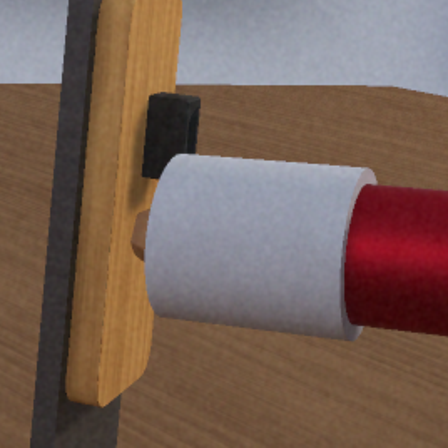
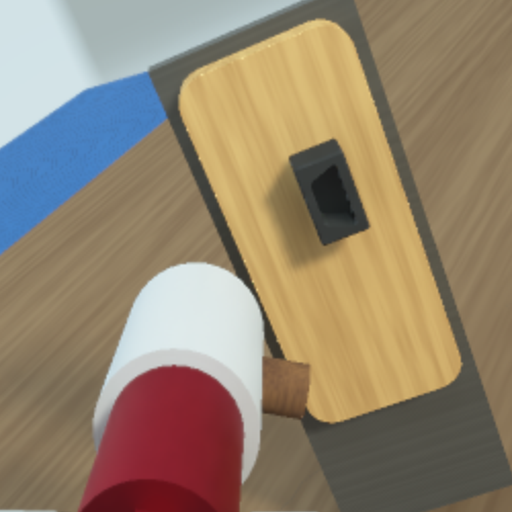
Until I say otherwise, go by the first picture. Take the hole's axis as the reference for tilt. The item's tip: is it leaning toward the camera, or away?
away

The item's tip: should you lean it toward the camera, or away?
toward

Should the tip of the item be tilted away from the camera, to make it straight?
No

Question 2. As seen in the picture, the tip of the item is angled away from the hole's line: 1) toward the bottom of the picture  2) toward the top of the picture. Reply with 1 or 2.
1

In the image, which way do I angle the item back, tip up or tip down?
Tip up

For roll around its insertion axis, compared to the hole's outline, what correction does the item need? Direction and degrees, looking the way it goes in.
Counterclockwise 31°

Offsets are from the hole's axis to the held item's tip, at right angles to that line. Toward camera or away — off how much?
24.1 mm toward the camera.

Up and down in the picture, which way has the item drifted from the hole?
Down
